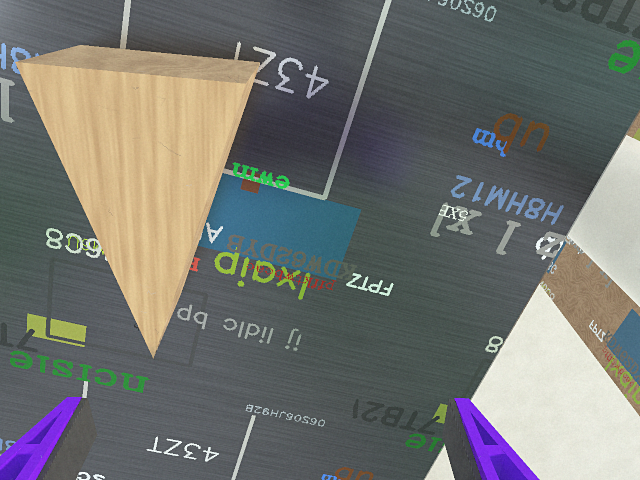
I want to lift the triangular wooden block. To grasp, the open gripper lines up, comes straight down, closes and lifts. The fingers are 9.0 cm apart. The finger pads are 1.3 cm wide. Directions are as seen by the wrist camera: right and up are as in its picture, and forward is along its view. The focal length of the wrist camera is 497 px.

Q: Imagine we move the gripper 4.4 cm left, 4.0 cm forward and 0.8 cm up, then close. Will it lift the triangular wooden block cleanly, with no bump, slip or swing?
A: No.

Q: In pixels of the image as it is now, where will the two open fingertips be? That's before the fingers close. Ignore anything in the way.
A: [15, 349] and [283, 350]

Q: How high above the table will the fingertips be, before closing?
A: 4.7 cm

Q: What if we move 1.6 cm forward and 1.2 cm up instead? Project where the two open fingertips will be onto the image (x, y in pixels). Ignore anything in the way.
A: [118, 356] and [431, 357]

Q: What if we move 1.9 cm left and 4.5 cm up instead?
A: [19, 238] and [372, 241]

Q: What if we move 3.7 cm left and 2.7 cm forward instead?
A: [13, 385] and [305, 386]

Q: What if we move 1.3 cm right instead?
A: [145, 415] and [496, 416]

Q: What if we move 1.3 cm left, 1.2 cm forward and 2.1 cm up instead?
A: [65, 326] and [386, 328]
